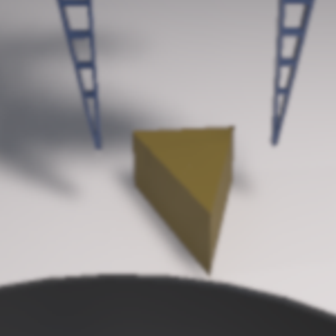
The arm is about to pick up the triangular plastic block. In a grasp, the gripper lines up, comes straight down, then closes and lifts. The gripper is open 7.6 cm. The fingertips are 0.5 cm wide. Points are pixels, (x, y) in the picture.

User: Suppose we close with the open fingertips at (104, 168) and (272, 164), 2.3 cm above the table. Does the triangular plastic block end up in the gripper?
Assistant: Yes.
